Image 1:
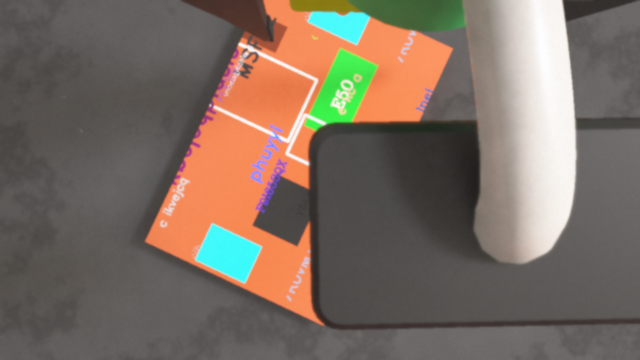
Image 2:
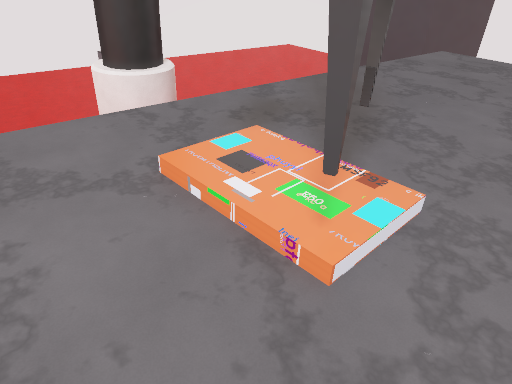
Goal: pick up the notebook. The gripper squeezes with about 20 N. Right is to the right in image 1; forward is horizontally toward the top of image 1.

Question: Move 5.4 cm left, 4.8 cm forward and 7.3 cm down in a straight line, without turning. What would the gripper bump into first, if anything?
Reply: The table
